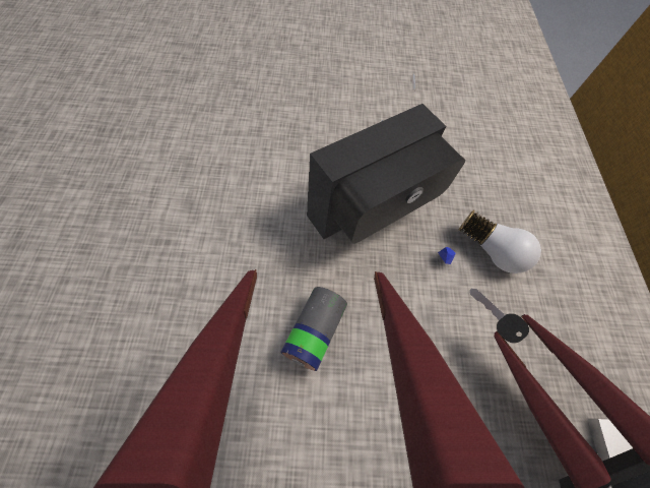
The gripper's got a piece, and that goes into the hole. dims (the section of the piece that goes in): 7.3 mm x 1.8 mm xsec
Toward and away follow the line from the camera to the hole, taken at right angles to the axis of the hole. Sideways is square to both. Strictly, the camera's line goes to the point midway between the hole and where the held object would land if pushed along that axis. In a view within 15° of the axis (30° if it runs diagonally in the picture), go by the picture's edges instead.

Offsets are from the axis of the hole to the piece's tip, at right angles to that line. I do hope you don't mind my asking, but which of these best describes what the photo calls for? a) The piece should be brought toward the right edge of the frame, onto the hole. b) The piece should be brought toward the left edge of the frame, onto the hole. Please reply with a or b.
a
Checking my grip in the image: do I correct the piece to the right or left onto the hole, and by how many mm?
Right, 16.0 mm
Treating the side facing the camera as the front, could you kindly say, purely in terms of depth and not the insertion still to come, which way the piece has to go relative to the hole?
Toward the front
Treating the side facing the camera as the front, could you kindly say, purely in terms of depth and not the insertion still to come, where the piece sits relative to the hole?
Behind it
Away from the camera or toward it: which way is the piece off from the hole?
away
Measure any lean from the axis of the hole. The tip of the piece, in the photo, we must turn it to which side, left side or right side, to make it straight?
right
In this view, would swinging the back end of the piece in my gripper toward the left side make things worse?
No
